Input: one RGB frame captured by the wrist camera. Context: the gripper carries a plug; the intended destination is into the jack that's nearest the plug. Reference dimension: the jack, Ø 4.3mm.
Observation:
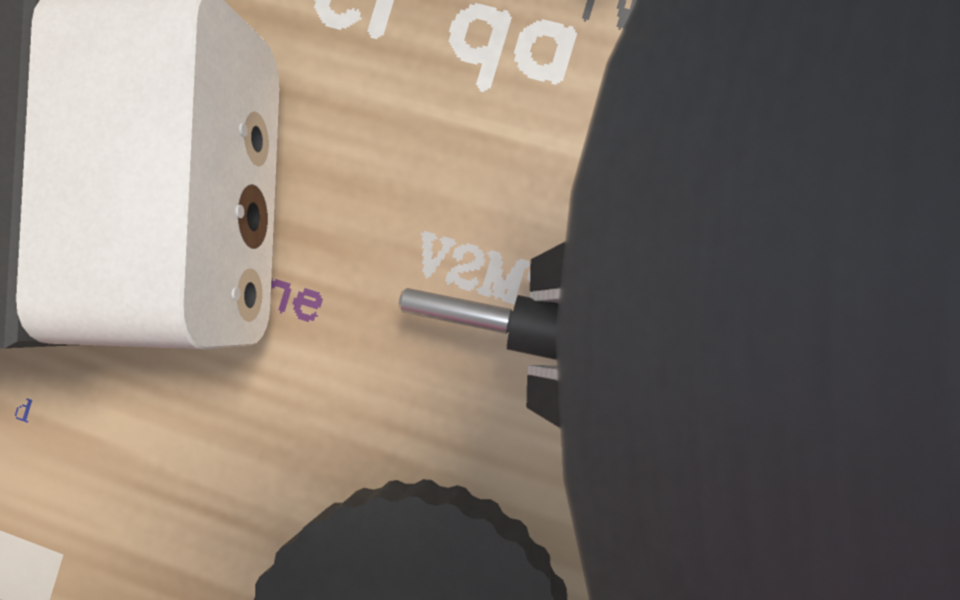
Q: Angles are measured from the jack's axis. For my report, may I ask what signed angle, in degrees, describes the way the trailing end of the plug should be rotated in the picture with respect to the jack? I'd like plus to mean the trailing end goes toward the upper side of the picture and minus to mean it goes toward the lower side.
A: +10°

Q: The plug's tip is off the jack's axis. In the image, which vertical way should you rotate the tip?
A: Down
